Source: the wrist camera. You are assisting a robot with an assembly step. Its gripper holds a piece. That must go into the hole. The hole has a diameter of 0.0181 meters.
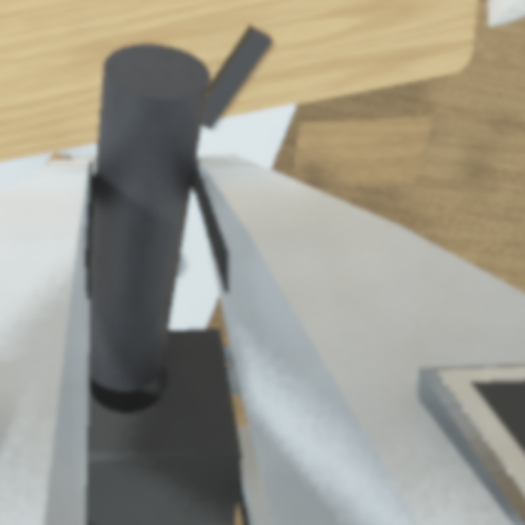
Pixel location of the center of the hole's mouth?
[126, 376]
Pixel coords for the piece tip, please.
[122, 355]
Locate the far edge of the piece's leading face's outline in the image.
[121, 322]
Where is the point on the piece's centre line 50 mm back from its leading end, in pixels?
[144, 171]
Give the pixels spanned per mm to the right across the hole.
4.5
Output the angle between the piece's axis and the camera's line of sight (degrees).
39 deg
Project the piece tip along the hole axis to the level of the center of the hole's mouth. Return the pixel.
[123, 378]
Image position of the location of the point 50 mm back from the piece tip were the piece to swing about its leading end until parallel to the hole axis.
[115, 176]
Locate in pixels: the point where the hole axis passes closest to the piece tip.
[126, 352]
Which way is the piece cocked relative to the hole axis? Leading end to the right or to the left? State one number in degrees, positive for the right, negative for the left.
-6
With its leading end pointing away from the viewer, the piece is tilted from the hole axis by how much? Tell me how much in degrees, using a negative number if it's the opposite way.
-2
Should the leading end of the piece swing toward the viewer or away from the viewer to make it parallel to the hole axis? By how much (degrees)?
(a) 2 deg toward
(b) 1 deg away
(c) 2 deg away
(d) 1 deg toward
c
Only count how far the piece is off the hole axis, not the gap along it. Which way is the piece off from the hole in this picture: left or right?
left
